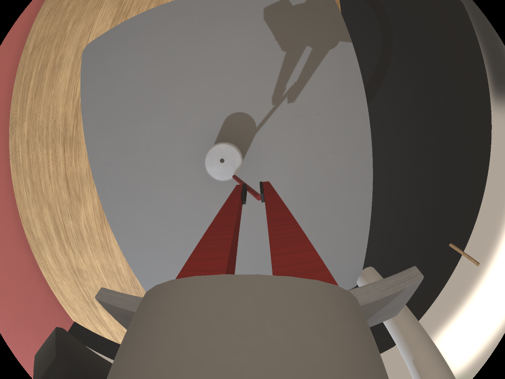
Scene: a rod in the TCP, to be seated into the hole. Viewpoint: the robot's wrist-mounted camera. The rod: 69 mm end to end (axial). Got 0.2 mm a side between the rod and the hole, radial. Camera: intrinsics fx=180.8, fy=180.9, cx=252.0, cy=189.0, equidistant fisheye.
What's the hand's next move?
Swing the rod's rear end 16° to the left, pivoting on its tip. Move the rod 13 mm to the left and 17 mm toward the top of the picture. Then guide it straight in.
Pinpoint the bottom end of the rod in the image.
(234, 176)
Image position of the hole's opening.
(222, 160)
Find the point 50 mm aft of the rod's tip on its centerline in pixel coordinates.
(250, 190)
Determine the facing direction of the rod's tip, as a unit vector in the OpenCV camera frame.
[-0.34, -0.28, 0.90]
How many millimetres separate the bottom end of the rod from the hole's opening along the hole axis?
Unclear from nearly end-on: roughly 0 to 15 mm. A side view would help.
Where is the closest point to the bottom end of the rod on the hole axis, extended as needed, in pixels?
(221, 161)
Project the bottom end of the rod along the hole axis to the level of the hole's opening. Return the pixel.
(234, 176)
